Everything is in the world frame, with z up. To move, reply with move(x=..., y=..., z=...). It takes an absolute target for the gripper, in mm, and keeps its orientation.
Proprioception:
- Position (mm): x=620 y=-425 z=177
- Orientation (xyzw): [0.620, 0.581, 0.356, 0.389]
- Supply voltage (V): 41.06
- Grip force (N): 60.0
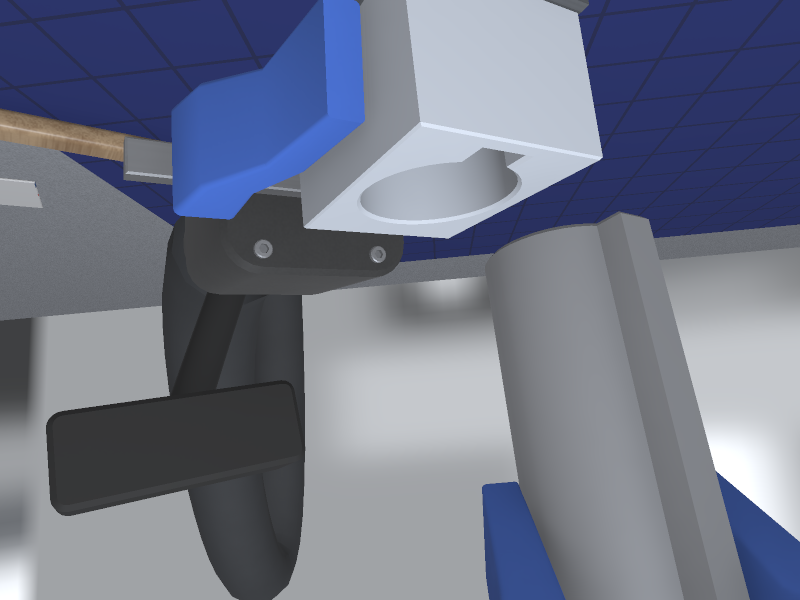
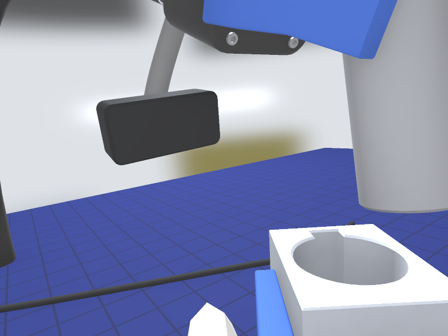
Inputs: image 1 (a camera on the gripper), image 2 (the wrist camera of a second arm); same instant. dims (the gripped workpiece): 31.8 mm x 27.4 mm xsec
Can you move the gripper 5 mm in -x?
move(x=615, y=-425, z=177)
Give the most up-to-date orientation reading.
[0.620, 0.581, 0.356, 0.389]
